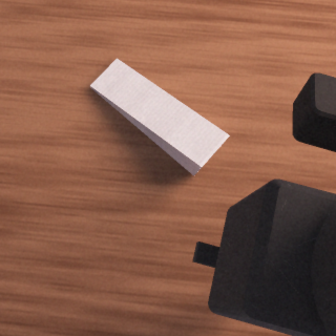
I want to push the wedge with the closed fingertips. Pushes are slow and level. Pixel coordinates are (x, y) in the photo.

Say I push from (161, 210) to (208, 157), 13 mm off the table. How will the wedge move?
It slides, and turns counterclockwise by about 20° (seen from above).
